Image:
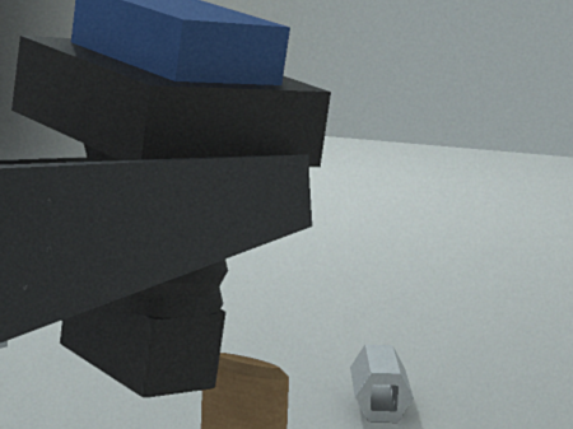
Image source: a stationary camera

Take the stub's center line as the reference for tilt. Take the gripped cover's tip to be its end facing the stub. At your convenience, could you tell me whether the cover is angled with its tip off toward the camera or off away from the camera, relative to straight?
Away
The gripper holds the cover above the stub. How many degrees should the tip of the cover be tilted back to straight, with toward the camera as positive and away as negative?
+5°
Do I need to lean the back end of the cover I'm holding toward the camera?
No.
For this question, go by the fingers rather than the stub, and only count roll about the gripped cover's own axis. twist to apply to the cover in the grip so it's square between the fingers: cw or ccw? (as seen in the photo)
ccw
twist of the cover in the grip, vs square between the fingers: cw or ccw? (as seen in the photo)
cw
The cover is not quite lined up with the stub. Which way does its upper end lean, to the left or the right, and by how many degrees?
To the right, 6°
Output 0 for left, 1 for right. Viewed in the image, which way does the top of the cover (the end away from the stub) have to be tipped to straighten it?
0
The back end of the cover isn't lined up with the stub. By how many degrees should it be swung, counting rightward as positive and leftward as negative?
-6°
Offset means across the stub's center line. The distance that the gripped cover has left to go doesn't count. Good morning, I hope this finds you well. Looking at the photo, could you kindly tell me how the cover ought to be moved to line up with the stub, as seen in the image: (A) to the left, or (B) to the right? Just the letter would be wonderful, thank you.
B
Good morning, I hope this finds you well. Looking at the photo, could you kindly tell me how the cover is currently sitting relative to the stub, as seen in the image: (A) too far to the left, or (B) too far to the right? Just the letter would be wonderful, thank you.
A
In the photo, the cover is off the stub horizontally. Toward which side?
The left side
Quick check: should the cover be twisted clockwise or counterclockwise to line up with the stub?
counterclockwise
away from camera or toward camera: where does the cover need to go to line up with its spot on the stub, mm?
away from camera, 17.0 mm
